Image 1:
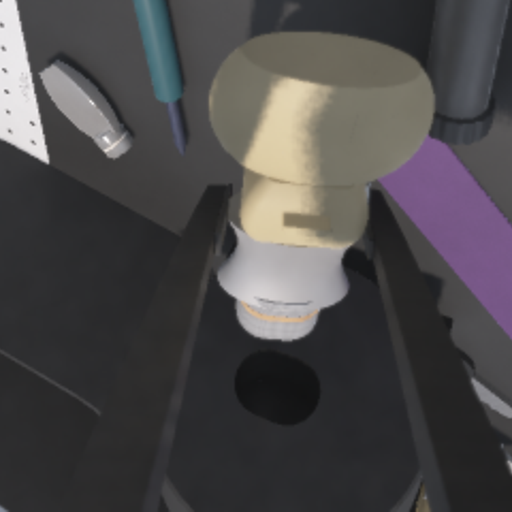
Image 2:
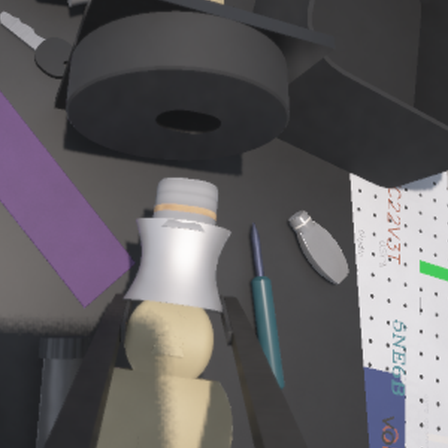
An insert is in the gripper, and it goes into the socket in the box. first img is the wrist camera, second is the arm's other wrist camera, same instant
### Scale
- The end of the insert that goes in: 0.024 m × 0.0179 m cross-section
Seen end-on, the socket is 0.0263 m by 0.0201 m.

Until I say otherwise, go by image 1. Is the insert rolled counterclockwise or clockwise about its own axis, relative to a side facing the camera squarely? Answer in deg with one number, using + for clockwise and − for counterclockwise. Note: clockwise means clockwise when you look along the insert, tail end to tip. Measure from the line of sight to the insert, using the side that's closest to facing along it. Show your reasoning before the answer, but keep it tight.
Across its tip, its midline runs from (238, 306) to (314, 313)
Square to the camera, that would run from (239, 300) to (314, 319)
So it's rolled about 10° counterclockwise
So: -10

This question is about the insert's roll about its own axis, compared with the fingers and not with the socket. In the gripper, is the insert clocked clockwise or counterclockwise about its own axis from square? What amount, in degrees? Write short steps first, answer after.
Across its tip, its midline runs from (238, 306) to (314, 313)
Square in the fingers, that would run from (238, 307) to (314, 313)
So it's rolled about 0°
So: 0°

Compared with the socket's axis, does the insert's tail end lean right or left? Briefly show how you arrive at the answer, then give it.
Tip at (276, 310)
50 mm back along its center line: (300, 204)
If it were straight, that would be at (280, 193)
The difference has a component of 20.0 px right
At about 4.01 px/mm, that's 20.0 / 4.01 = 5.0 mm
Its tail end leans asin(5.0 / 50) = 6° that way, so its tip points left
So: right

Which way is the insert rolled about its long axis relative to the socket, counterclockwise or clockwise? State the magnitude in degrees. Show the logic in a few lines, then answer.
Across its tip, its midline runs from (238, 306) to (314, 313)
Matched to the socket, that would run from (241, 294) to (312, 326)
So it's rolled about 20° counterclockwise
So: counterclockwise, 20°

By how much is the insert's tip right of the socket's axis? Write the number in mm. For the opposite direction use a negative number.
-0.9

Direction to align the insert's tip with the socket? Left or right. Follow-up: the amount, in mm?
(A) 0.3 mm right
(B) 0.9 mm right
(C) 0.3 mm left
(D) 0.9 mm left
B

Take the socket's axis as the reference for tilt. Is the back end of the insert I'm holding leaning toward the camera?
Yes.

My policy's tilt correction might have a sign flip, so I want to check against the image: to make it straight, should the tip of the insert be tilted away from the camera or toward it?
The tip should be tilted toward the camera.

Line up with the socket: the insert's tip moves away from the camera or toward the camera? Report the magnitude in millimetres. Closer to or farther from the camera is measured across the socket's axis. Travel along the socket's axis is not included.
toward, 9.5 mm

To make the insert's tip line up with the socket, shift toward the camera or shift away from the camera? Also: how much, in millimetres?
toward, 9.5 mm
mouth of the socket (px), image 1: (277, 385)
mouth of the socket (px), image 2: (188, 122)
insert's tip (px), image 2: (188, 186)
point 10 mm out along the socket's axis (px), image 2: (187, 146)
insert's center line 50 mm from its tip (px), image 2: (171, 318)
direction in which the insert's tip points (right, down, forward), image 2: [0.13, -0.92, 0.38]
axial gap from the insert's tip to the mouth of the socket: 23.3 mm
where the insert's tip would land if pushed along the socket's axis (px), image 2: (189, 131)
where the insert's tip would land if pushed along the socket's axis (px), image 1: (275, 353)
